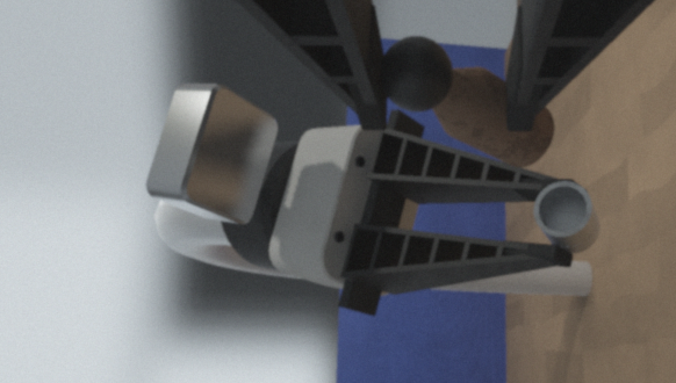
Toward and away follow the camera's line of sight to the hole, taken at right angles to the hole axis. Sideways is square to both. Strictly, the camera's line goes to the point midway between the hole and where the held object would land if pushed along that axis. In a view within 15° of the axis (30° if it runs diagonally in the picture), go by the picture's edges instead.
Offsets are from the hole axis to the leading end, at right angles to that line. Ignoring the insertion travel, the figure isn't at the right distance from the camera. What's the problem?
It's too close to the camera.

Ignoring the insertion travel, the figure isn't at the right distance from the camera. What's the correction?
Move it farther from the camera.

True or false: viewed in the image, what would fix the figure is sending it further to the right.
False

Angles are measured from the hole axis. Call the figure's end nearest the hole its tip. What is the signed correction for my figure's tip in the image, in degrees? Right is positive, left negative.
-20°

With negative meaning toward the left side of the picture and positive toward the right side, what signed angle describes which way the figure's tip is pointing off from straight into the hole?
+20°

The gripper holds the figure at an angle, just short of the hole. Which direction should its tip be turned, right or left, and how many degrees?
Left, 20 degrees
